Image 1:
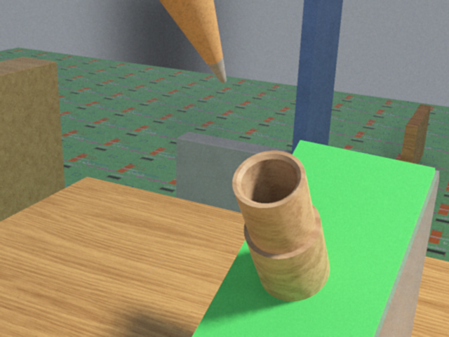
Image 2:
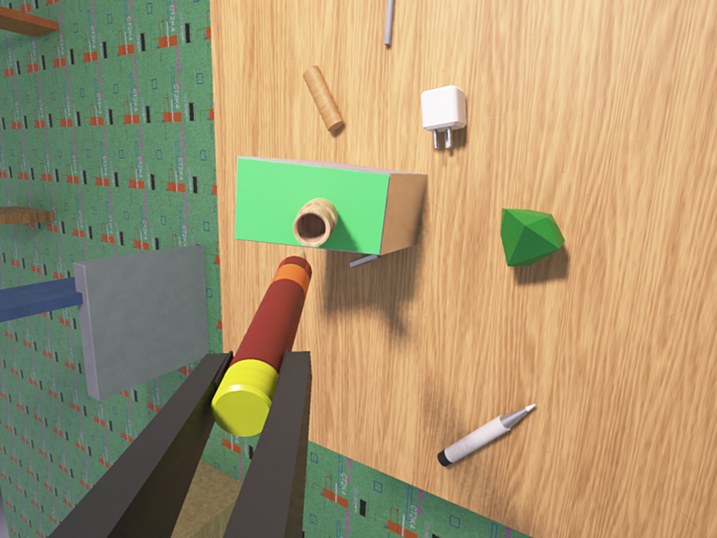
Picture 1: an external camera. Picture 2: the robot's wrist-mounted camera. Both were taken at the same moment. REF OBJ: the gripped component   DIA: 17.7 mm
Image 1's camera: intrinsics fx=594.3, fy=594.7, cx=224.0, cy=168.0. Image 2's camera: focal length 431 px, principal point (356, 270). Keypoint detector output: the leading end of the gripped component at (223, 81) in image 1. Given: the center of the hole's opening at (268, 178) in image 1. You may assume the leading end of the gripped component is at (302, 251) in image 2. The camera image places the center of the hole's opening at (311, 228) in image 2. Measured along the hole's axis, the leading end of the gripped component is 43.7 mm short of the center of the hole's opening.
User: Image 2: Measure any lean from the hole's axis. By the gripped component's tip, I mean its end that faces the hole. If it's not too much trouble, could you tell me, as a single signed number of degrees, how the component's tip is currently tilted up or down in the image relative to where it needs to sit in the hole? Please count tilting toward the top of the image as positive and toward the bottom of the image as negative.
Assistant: +5°
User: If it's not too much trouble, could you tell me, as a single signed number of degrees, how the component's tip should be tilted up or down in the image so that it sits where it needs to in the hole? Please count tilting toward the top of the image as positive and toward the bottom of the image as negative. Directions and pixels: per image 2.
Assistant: -5°
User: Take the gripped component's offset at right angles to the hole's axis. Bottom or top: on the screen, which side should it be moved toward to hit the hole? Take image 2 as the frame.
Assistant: top
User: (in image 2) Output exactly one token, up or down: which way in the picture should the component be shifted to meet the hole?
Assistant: up
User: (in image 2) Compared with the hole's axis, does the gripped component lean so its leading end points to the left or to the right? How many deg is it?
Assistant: 1° left
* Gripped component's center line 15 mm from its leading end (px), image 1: (206, 40)
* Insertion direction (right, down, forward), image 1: [0.23, 0.65, 0.73]
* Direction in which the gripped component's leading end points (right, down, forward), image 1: [0.32, 0.64, 0.70]
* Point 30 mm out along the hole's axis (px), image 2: (305, 237)
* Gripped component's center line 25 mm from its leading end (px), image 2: (297, 265)
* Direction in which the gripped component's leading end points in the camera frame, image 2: [0.00, -0.35, 0.94]
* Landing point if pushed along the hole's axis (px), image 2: (311, 237)
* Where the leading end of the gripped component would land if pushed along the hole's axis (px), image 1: (252, 175)
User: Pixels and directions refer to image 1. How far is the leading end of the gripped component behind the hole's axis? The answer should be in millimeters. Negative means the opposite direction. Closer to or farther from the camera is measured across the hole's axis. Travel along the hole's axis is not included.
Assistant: +3.1
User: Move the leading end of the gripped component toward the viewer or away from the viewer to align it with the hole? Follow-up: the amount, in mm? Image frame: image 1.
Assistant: 3.1 mm toward
